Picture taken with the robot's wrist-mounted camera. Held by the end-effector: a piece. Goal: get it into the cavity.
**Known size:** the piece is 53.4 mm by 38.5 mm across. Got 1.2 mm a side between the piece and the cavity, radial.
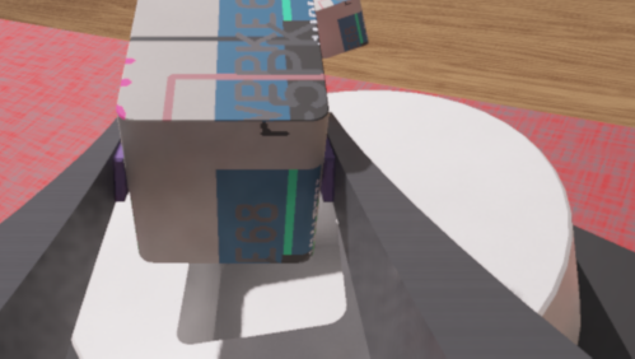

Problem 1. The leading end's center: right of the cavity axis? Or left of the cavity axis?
Left

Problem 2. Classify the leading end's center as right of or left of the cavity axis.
Left

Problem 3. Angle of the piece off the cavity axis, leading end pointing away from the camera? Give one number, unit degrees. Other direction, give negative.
+18

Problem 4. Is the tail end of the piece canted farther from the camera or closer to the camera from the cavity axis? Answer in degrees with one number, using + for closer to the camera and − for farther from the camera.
+18

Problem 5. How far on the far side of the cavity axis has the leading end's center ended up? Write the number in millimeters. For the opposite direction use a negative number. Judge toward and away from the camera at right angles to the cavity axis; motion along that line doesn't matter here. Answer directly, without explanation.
-1.8

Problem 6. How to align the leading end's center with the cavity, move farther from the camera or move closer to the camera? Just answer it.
Farther

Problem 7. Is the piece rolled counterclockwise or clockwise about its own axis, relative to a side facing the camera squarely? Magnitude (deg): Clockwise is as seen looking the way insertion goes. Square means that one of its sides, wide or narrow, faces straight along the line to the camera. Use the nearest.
Clockwise, 2 degrees

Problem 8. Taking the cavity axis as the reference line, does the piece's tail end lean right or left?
Right

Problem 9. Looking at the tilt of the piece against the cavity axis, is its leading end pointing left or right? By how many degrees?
Left, 12 degrees

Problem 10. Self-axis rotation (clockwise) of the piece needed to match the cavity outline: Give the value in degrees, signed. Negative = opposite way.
+1

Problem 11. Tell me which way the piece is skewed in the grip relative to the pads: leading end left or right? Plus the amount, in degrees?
0 degrees
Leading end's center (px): (227, 170)
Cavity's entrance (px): (262, 251)
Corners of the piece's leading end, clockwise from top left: (158, 96), (298, 96), (315, 264), (136, 264)
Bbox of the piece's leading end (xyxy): [136, 96, 315, 264]
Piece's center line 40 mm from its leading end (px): (225, 41)
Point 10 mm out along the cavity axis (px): (252, 221)
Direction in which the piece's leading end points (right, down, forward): [0.00, 0.78, 0.63]
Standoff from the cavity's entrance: 28.2 mm
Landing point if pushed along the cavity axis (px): (256, 258)
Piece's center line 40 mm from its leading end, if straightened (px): (179, 23)
